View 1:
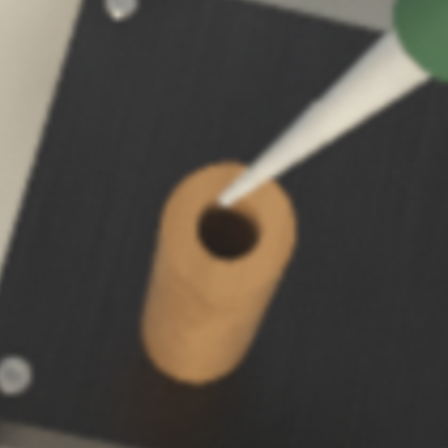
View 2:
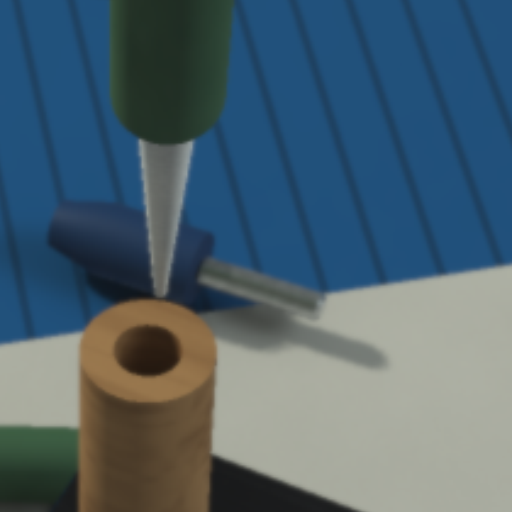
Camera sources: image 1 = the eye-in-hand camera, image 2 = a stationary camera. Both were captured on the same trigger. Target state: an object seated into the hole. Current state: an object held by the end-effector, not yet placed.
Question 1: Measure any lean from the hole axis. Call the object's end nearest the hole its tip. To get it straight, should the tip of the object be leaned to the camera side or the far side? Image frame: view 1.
Lean it 10° to the far side.

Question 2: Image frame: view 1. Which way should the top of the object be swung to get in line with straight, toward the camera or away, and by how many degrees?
Toward the camera, 10°
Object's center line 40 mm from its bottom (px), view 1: (410, 53)
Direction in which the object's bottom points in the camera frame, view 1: [-0.51, 0.48, 0.72]
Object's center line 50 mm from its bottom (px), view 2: (168, 70)
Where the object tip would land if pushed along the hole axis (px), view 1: (218, 220)
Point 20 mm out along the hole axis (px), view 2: (151, 216)
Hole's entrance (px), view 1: (229, 228)
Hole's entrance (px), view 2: (147, 350)
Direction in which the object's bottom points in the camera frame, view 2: [0.10, 0.34, 0.93]

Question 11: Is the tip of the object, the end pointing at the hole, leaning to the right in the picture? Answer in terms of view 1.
No
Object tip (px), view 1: (224, 200)

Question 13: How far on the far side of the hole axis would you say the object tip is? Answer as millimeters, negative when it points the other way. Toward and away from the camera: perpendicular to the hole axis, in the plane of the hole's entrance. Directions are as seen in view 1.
0.5
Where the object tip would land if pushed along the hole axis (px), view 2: (158, 343)
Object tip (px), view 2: (160, 292)
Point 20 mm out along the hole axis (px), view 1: (246, 175)

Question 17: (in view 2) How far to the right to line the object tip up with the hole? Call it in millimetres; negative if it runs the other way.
-1.1

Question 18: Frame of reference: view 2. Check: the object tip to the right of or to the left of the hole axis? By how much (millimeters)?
Right, 1.1 mm
